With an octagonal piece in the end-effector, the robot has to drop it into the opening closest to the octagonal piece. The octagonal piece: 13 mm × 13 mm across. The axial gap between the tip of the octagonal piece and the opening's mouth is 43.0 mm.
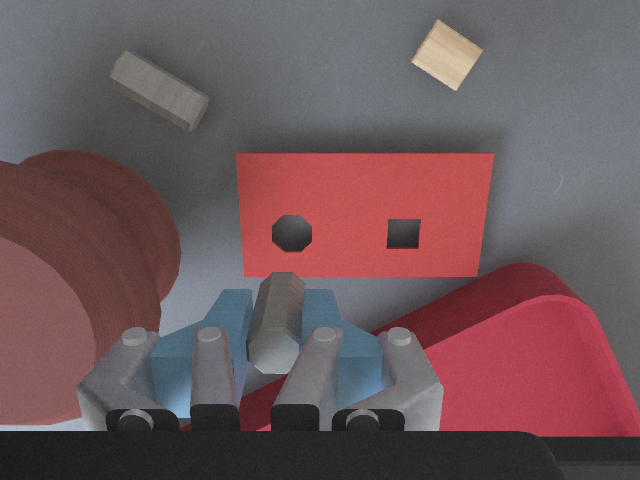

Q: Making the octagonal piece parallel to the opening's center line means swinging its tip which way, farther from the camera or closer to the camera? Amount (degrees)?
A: 0°
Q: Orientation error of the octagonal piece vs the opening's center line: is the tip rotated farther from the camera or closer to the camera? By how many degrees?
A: 0°
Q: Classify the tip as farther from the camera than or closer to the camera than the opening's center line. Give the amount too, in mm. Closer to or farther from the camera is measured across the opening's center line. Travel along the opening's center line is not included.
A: farther, 0.9 mm
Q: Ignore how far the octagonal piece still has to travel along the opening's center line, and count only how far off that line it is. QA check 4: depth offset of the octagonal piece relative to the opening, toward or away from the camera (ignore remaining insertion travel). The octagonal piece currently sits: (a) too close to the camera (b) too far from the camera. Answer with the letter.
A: b
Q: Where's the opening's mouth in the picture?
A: [291, 234]
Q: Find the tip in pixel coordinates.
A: [283, 290]
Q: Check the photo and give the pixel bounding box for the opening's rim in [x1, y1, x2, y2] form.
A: [271, 215, 312, 252]
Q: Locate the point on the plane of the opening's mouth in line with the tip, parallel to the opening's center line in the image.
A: [291, 236]
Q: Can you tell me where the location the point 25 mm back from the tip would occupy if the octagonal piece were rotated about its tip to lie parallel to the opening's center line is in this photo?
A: [276, 340]
